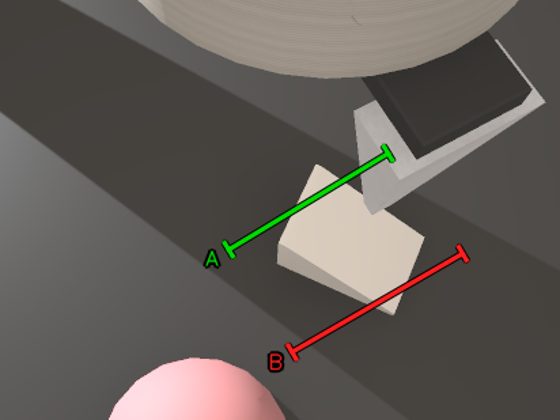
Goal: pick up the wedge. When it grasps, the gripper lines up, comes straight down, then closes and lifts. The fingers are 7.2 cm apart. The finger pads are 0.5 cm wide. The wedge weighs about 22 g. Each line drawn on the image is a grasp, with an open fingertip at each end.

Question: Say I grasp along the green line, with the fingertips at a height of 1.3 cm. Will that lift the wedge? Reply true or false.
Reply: false
